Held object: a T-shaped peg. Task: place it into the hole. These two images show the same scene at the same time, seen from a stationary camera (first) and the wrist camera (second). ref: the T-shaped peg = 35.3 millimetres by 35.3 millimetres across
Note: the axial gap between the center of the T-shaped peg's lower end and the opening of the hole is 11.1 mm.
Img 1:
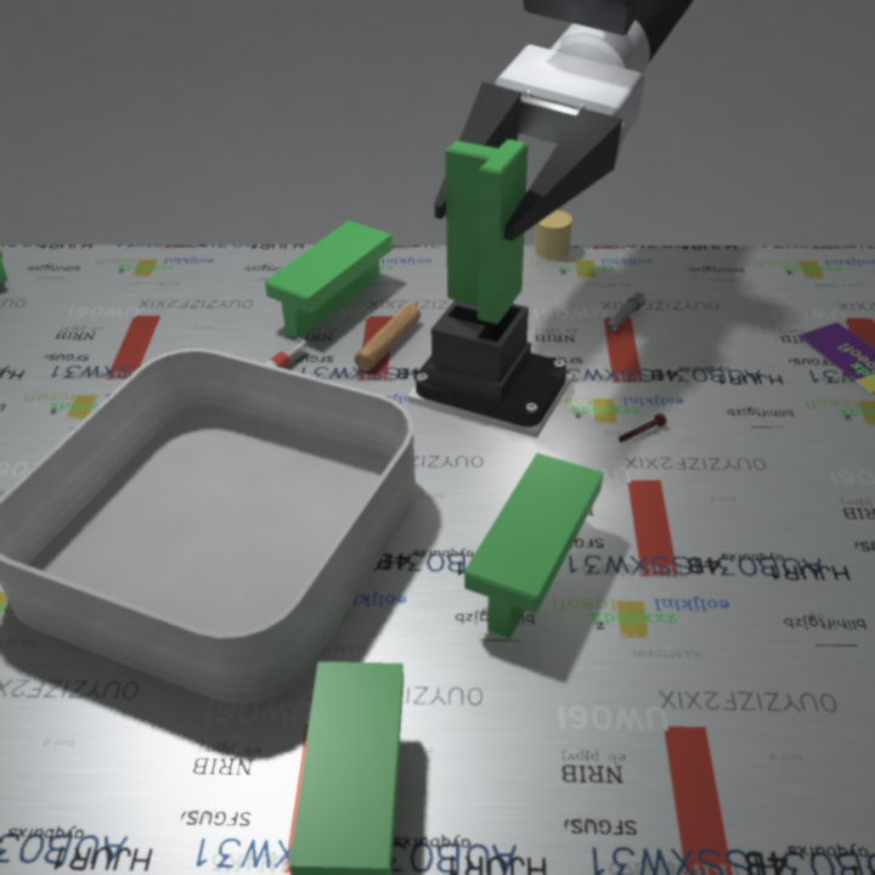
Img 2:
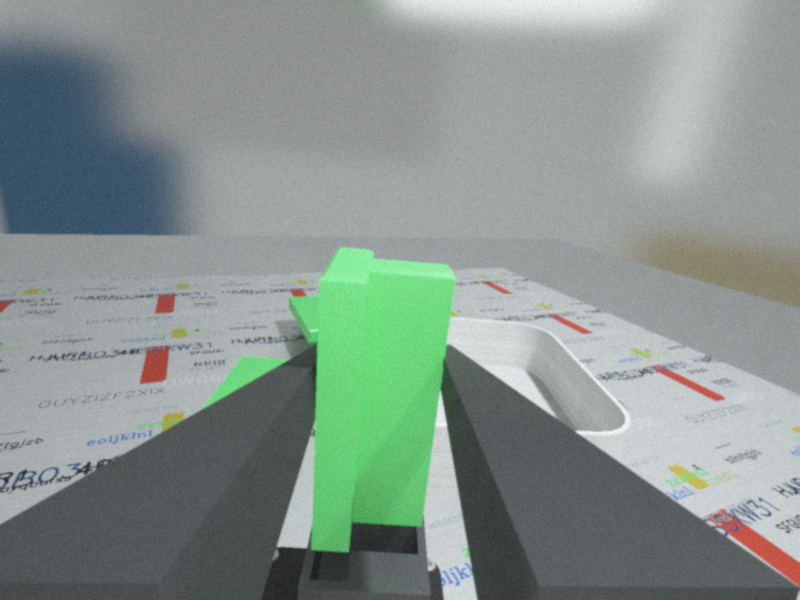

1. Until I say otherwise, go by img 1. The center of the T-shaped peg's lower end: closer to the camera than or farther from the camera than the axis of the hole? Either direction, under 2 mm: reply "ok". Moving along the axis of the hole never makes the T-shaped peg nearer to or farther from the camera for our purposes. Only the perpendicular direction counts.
ok

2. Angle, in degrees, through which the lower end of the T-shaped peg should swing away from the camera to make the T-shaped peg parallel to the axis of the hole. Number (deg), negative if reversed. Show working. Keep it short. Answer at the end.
Lower end at (480, 301)
50 mm back along its center line: (481, 221)
If it were straight, that would be at (481, 221)
The difference has a component of 0.0 px farther from the camera
At about 0.96 px/mm, that's 0.0 / 0.96 = 0.0 mm
Its back end leans asin(0.0 / 50) = 0° that way
Answer: 0

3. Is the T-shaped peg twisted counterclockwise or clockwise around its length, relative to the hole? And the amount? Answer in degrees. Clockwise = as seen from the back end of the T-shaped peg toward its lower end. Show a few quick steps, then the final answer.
Across its lower end, its midline runs from (453, 294) to (507, 308)
Matched to the hole, that would run from (453, 294) to (507, 308)
So it's rolled about 0°
Answer: 0°
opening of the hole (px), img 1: (480, 317)
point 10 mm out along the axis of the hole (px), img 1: (480, 303)
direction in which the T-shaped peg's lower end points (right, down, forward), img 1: [0.02, 0.75, 0.66]
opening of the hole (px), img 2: (368, 536)
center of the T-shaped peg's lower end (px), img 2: (370, 512)
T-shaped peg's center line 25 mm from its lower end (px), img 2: (375, 453)
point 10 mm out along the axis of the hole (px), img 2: (370, 514)
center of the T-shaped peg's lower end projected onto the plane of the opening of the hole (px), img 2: (368, 536)
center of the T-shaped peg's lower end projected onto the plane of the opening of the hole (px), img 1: (480, 317)
